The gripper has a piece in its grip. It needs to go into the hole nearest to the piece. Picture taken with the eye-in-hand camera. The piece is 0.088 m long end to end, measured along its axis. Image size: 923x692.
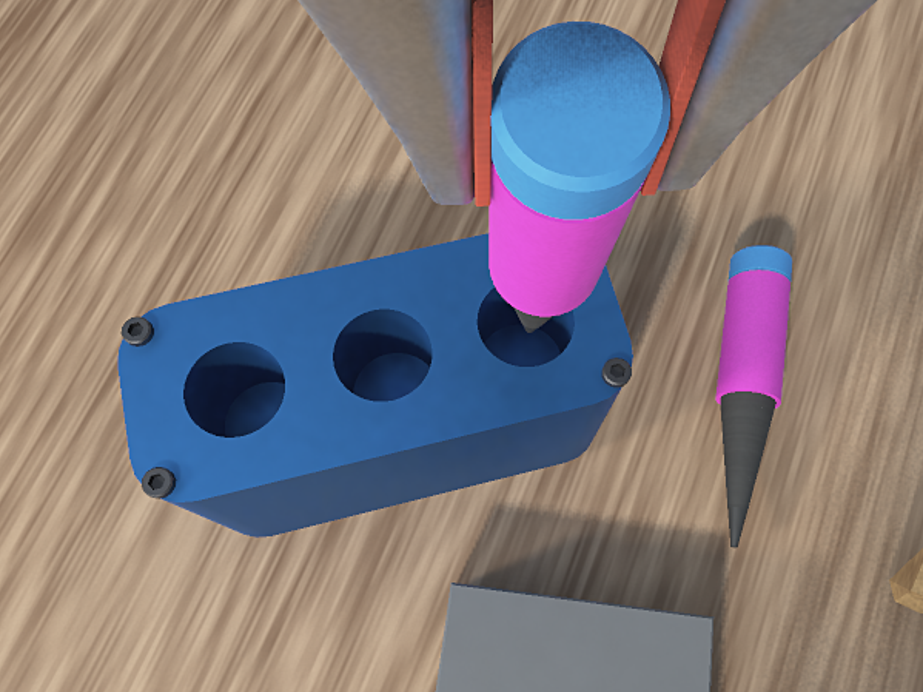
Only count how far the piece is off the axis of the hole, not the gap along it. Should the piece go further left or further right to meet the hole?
left

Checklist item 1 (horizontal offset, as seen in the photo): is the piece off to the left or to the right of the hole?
Right

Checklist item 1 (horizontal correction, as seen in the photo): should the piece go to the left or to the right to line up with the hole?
Left

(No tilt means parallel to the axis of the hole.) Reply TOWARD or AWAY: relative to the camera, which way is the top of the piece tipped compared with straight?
TOWARD

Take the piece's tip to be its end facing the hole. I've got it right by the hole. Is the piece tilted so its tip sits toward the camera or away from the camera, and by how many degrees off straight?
Tip away from the camera, 9.1°

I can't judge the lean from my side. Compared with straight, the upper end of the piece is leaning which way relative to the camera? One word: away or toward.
toward

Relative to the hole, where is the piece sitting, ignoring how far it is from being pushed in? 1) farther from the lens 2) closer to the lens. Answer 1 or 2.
2

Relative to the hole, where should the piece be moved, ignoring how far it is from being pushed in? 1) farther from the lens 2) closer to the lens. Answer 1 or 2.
1

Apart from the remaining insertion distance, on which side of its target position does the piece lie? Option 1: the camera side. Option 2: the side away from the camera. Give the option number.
1
